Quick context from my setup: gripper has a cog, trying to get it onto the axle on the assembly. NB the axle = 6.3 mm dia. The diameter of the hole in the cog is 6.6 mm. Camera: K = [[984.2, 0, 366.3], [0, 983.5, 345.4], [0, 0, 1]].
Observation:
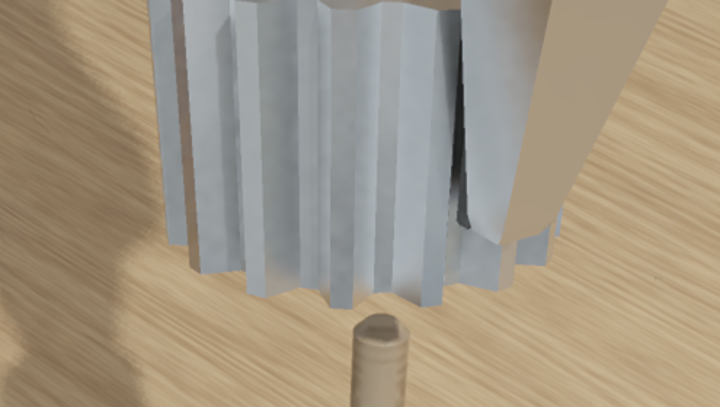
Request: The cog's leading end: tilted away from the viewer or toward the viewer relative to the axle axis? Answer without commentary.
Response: Toward

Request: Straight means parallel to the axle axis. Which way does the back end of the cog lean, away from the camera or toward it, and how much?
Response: Away from the camera, 2 degrees.

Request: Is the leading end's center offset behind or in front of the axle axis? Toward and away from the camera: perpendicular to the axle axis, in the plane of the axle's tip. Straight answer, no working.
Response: In front
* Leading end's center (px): (363, 221)
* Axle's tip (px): (382, 321)
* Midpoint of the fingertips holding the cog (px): (351, 146)
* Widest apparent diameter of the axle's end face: 34 px
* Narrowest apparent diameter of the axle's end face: 17 px
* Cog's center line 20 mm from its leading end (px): (367, 4)
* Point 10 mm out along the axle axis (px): (386, 237)
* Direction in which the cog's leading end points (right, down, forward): [-0.02, 0.87, 0.49]
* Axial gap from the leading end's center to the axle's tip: 14.1 mm
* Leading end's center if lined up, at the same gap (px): (389, 199)
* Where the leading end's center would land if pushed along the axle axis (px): (357, 347)
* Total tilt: 2 degrees
